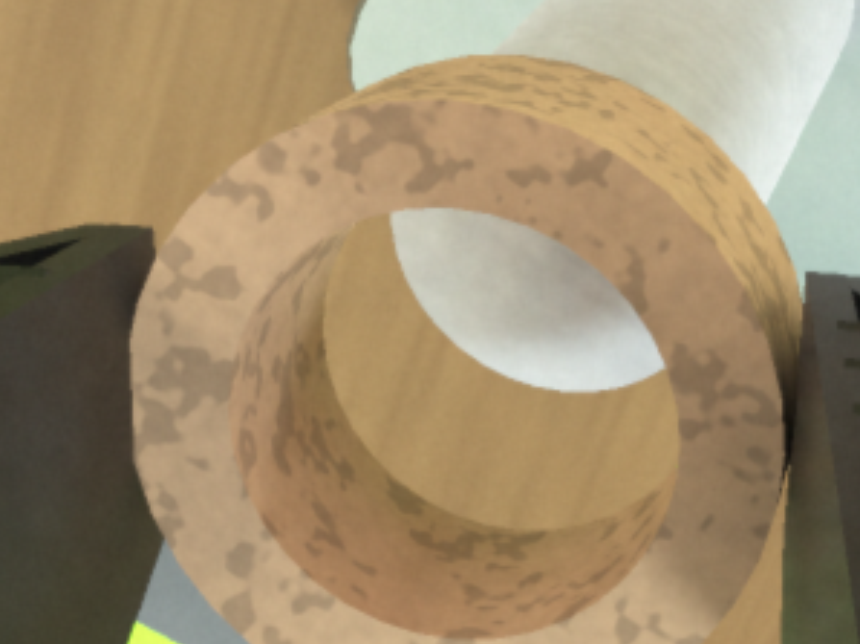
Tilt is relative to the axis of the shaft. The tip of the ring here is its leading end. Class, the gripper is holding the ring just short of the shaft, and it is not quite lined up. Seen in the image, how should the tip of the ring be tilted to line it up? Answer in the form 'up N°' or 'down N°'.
up 9.2°
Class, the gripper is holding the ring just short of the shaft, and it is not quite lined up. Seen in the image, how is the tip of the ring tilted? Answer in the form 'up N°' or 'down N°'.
down 9.2°
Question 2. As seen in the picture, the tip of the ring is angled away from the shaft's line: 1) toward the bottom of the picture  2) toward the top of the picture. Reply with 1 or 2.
1
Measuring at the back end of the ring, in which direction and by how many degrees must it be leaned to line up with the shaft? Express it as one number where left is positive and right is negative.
+4.7°
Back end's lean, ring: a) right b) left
a
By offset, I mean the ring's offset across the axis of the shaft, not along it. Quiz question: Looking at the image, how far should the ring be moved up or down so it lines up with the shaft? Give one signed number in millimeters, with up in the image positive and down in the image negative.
+1.6 mm
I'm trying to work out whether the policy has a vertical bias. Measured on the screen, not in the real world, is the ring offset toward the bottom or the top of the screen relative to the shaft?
Bottom
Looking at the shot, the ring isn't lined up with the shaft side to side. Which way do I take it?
Left
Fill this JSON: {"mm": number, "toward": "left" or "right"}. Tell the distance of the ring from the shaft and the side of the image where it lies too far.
{"mm": 0.6, "toward": "right"}
